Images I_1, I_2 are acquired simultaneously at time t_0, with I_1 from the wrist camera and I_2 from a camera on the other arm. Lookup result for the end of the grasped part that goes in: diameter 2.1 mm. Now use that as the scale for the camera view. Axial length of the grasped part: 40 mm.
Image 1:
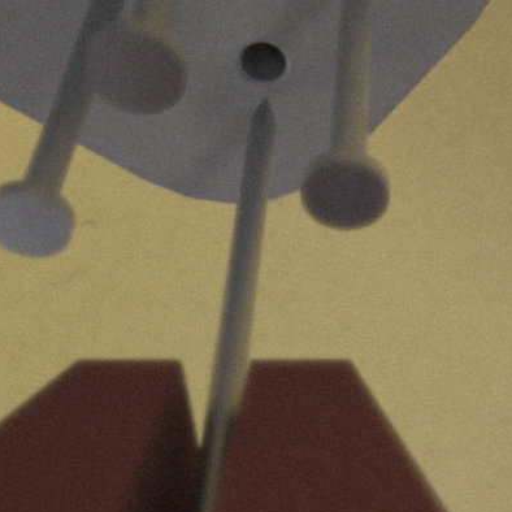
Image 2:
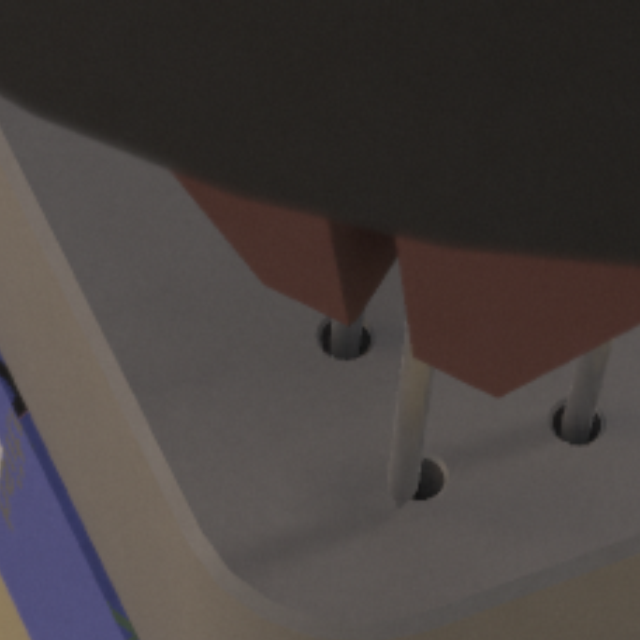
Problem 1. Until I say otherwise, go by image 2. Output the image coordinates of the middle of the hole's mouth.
(419, 476)

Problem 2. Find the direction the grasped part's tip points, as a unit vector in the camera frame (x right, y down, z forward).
[-0.16, 0.39, 0.91]

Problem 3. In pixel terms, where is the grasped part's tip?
(399, 507)

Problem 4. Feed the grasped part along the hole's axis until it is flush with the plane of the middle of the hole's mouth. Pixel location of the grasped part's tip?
(399, 508)

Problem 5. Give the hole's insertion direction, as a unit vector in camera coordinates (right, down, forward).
[-0.18, 0.41, 0.89]

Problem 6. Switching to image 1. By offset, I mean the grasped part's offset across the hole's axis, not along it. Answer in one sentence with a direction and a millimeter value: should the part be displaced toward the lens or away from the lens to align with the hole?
It should be displaced 2.9 mm toward the lens.

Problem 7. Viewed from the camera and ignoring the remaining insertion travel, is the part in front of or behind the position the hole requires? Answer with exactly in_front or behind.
behind

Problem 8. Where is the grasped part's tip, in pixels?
(266, 98)

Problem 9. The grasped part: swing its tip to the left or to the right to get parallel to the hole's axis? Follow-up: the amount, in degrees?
0 degrees

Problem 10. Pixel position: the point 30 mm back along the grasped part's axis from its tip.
(223, 414)

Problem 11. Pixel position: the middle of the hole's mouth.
(263, 64)

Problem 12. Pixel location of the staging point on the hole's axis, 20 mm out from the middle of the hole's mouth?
(234, 245)

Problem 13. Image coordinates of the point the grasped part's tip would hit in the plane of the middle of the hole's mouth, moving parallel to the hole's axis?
(266, 97)

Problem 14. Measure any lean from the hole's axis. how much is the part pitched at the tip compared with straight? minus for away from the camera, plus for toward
+2°

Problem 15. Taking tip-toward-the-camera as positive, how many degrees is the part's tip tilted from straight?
2 degrees

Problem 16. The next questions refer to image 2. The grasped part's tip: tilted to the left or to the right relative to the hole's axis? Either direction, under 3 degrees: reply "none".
none
